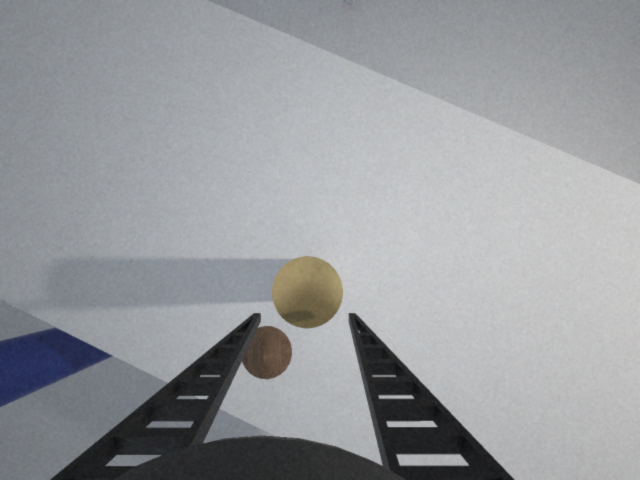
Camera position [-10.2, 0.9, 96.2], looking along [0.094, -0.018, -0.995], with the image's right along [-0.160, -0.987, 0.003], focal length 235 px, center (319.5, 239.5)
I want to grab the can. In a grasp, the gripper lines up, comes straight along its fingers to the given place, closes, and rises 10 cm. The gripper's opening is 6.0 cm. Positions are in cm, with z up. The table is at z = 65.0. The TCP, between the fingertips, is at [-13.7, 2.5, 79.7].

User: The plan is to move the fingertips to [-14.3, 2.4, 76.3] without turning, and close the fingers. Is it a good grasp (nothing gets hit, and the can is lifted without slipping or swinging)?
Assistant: No.
